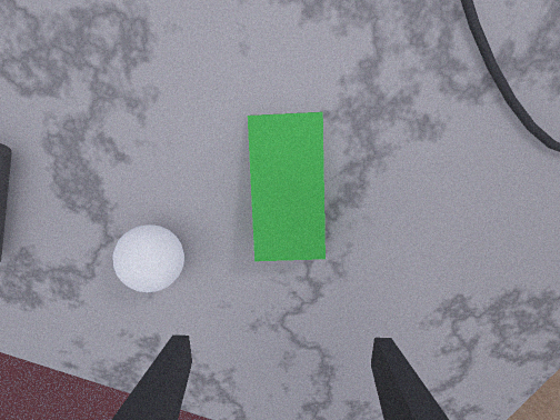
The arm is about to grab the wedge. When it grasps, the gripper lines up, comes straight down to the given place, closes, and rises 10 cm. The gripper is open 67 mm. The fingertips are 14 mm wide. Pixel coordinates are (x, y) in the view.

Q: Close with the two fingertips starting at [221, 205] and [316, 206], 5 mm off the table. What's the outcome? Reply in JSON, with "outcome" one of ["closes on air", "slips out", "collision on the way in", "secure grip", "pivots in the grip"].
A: {"outcome": "collision on the way in"}
